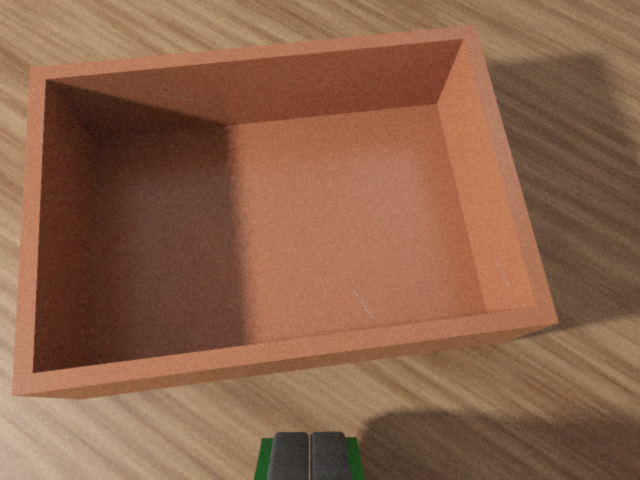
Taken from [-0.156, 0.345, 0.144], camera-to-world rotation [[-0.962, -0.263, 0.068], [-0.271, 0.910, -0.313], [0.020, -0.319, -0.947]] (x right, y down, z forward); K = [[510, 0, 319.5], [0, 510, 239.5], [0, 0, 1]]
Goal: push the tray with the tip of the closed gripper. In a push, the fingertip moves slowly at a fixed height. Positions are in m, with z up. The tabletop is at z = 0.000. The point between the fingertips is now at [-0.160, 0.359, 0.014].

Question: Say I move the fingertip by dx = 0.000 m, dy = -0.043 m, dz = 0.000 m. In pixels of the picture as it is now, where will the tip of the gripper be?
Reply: [356, 303]

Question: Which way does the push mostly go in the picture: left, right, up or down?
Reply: up

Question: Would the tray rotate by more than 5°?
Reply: Yes
